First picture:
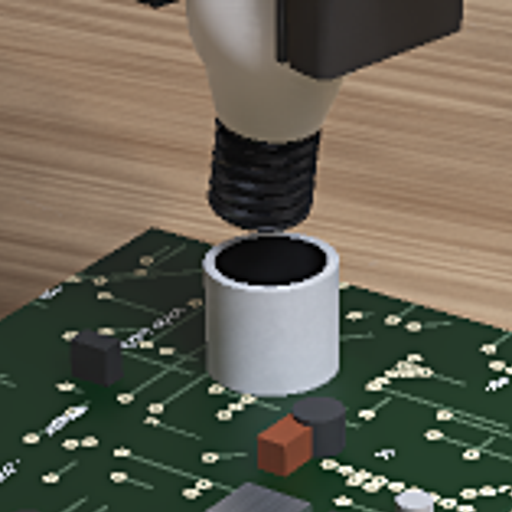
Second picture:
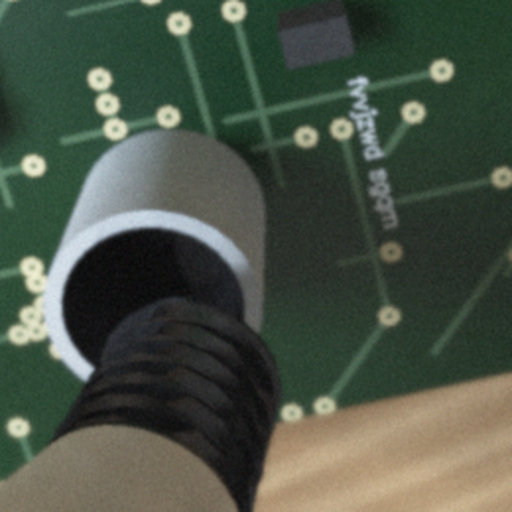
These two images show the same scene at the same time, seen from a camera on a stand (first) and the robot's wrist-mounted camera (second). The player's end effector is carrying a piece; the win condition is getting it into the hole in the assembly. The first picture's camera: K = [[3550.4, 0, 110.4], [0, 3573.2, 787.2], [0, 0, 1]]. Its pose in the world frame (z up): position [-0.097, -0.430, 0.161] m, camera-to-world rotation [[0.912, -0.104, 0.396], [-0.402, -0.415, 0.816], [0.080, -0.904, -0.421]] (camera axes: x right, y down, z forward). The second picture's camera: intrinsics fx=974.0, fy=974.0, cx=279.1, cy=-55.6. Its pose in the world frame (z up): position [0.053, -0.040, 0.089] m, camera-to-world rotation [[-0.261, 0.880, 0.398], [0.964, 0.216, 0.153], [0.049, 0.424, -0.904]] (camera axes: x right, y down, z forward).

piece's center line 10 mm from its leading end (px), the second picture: [152, 476]
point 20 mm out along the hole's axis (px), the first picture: [268, 117]
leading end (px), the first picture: [259, 204]
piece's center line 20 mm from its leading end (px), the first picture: [274, 71]
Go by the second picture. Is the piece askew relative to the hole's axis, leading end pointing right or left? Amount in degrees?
right, 11°
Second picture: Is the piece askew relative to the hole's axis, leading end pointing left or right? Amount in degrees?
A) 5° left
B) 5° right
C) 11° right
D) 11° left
C
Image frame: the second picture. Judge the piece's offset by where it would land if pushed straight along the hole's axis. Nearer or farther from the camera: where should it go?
nearer
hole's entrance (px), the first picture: [271, 260]
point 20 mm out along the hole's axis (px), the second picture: [111, 509]
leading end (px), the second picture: [194, 376]
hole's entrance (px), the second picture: [153, 309]
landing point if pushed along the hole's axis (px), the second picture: [200, 324]
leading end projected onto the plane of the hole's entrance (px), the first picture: [260, 248]
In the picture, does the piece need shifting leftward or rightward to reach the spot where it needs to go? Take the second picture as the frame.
It needs shifting leftward.
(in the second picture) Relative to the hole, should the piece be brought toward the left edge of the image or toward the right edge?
It should be brought toward the left edge.
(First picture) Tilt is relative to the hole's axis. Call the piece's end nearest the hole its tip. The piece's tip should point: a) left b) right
b
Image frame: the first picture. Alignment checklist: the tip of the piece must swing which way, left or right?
right
